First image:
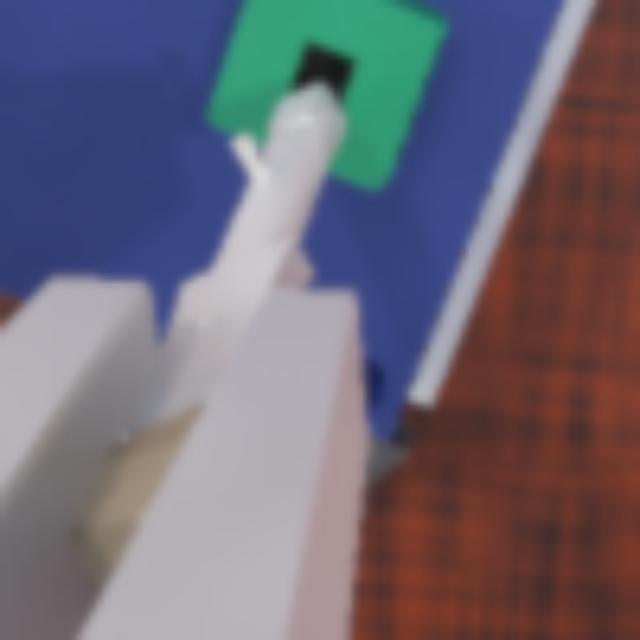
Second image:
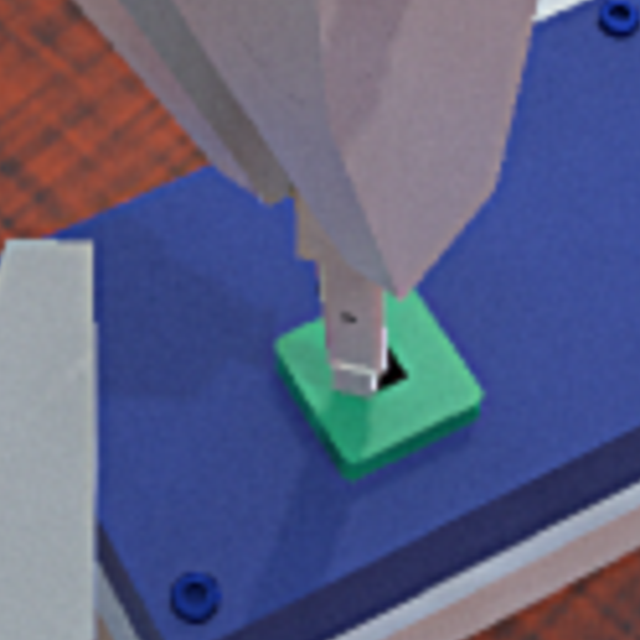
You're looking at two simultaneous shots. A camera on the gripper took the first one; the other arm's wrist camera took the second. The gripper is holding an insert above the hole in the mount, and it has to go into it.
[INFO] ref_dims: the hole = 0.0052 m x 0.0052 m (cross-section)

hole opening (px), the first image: (323, 74)
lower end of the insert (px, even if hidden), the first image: (316, 106)
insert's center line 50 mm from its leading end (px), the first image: (219, 348)
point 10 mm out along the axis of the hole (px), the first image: (302, 97)
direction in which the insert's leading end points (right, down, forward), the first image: [-0.02, -0.49, 0.87]
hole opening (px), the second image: (378, 369)
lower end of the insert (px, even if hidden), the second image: (358, 379)
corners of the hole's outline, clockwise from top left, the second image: (349, 361), (386, 344), (407, 377), (370, 394)
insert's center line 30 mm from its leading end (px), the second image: (351, 280)
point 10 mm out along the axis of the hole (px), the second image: (382, 327)
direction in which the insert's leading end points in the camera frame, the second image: [0.07, 0.39, 0.92]
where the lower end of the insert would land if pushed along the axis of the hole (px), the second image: (358, 383)
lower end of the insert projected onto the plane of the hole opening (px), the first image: (318, 103)
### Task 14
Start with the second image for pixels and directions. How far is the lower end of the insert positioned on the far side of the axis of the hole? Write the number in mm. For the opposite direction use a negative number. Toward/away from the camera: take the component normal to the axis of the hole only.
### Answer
-2.2
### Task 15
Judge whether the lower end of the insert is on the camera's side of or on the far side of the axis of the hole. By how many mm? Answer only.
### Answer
camera's side, 2.2 mm
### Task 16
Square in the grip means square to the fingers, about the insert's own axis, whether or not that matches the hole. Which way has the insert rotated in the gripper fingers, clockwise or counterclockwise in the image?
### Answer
Counterclockwise
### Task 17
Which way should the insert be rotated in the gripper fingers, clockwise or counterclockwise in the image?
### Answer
Clockwise
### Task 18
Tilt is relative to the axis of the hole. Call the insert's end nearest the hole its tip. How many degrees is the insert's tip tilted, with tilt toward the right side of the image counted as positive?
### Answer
3.2°
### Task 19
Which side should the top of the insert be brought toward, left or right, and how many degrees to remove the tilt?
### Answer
Right, 3.2°
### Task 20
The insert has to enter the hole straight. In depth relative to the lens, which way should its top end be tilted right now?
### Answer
Away from the lens
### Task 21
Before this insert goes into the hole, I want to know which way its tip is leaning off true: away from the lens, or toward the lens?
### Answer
Away from the lens
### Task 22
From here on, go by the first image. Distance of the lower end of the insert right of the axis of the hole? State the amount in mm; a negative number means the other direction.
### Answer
-0.8
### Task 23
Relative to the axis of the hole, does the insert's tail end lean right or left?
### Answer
right
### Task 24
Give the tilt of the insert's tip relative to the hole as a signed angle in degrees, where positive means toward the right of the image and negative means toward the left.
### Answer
-2.0°
